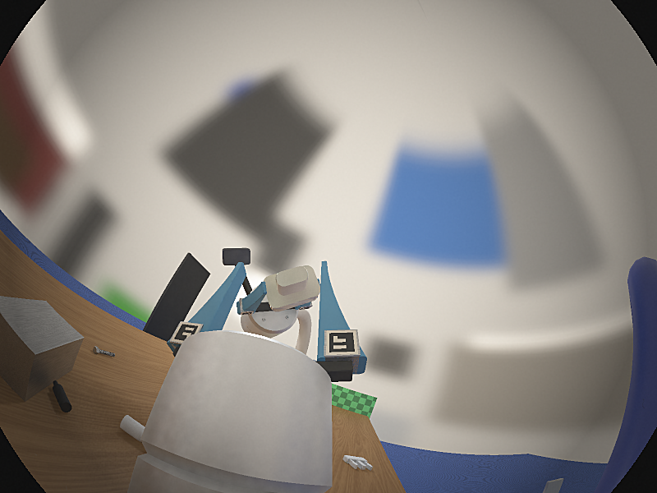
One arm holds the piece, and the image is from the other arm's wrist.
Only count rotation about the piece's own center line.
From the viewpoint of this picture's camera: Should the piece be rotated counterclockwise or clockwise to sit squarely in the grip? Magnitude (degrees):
8° clockwise
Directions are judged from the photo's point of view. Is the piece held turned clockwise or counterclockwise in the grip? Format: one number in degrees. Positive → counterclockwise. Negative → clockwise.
8
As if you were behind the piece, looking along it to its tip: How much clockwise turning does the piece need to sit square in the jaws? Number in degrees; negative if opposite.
-8
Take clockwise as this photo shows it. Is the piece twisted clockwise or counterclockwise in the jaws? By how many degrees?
8° counterclockwise
